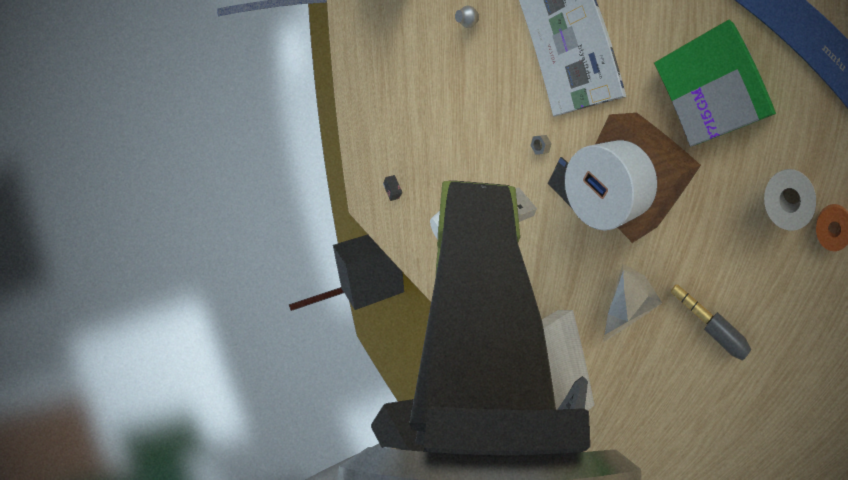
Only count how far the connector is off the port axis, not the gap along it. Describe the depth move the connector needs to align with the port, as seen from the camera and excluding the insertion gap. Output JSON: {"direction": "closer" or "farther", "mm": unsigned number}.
{"direction": "closer", "mm": 2.2}
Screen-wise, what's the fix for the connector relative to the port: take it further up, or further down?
Take it further down on the screen.
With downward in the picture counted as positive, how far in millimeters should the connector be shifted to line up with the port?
+2.2 mm
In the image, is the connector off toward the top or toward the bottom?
Top
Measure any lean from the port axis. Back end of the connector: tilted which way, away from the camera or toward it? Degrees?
Away from the camera, 10°
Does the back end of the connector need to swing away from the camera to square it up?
No
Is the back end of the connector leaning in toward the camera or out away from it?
away
